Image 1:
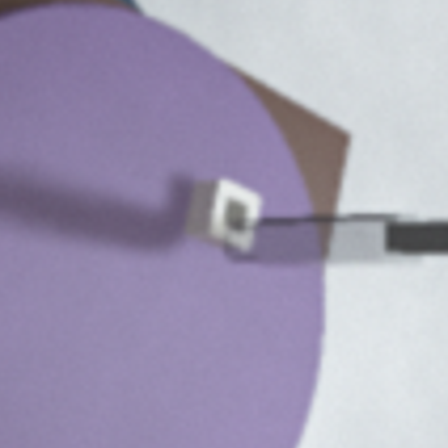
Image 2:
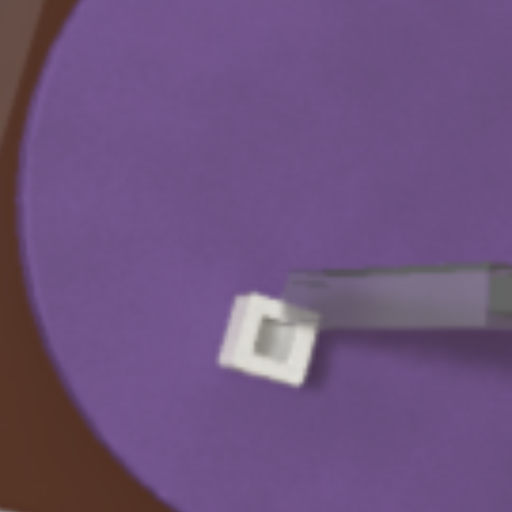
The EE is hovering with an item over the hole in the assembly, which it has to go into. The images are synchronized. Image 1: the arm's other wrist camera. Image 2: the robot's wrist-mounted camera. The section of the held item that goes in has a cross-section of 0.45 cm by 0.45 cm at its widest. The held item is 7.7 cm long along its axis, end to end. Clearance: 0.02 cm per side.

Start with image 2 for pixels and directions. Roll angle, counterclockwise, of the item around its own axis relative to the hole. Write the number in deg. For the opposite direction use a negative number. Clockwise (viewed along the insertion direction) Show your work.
Across its tip, its midline runs from [289, 310] to [290, 293]
Matched to the hole, that would run from [288, 310] to [292, 293]
So it's rolled about 13° counterclockwise
So: 13
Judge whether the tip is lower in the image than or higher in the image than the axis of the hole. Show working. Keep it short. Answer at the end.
Tip at [290, 302], hole at [276, 339]
Gap along the axis ≈ 0.4 mm
Pushed straight in, it lands at [289, 302]
Its miss has a component of 37.3 px up in the image
Scale that way ≈ 7.73 px/mm
Offset = 37.3 / 7.73 = 4.8 mm
So: higher
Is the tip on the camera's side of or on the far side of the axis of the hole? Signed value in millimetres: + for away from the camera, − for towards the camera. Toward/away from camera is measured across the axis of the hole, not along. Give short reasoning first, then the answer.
Image 2: tip at [290, 302], hole at [276, 339]
Image 1: tip at [230, 243], hole at [235, 214]
Let g be the gap along the axis, d the offset away from image 2's camera, and s the offset downward in image 2
s ≈ -4.8 mm
In image 2 it looks 1.7 mm out along the axis: 0.32 g + 0.95 d + 0.03 s = 1.7
In image 1 it looks -1.1 mm out along the axis: 0.7 g - 0.71 d + 0.02 s = -1.1
Solving: g = 0.4 mm, d = 1.8 mm
So: 1.8
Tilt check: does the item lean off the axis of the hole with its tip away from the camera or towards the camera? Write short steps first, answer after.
Tip at [290, 302]
30 mm back along its center line: [427, 298]
If it were straight, that would be at [377, 297]
The difference has a component of 52.9 px away from the camera
At about 8.06 px/mm, that's 52.9 / 8.06 = 6.6 mm
Its tail end leans asin(6.6 / 30) = 13° that way, so its tip points towards the camera
So: towards
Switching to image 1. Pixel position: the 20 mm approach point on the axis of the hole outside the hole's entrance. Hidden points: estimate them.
[325, 212]
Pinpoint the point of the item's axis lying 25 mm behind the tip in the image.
[317, 241]
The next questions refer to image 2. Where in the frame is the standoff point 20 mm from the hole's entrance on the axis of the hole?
[331, 340]
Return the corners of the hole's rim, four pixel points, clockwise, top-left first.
[263, 315], [299, 326], [289, 363], [253, 352]
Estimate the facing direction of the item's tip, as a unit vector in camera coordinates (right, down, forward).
[-0.68, -0.03, 0.73]
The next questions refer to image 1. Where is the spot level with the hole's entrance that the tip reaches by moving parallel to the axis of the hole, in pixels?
[228, 243]
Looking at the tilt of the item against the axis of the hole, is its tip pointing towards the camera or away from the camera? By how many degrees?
13° away
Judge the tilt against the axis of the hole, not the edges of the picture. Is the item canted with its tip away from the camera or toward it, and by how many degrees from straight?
Tip away from the camera, 13°
